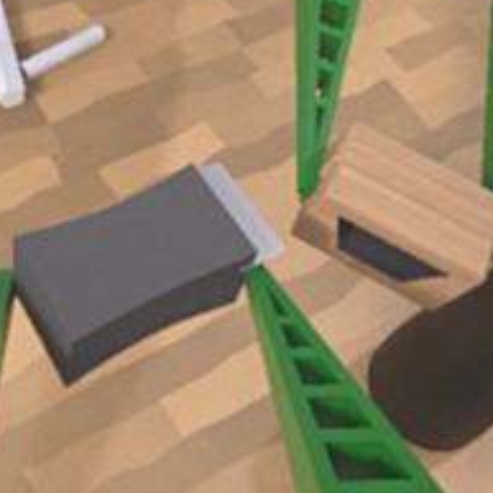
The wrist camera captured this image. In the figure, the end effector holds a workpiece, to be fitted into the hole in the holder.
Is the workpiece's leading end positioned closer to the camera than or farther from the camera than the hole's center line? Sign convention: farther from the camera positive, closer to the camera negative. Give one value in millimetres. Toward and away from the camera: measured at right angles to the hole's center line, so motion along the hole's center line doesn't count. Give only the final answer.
-19

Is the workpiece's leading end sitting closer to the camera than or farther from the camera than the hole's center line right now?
Closer

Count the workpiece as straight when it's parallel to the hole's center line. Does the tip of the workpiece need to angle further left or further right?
Further left

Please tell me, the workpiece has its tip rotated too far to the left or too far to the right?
Too far to the right.

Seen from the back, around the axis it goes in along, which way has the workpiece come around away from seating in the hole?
Counterclockwise

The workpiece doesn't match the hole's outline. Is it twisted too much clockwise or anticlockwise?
anticlockwise

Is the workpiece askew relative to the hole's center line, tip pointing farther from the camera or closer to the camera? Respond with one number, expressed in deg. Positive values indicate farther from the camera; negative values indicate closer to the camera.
9.9

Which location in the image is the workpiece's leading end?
(246, 218)

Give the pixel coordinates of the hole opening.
(380, 255)

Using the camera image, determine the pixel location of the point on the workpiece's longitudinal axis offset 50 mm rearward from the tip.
(65, 301)

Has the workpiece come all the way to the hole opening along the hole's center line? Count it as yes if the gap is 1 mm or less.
No

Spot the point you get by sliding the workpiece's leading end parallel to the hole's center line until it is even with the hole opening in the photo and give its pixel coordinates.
(270, 168)

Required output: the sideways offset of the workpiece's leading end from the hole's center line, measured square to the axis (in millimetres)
39 mm
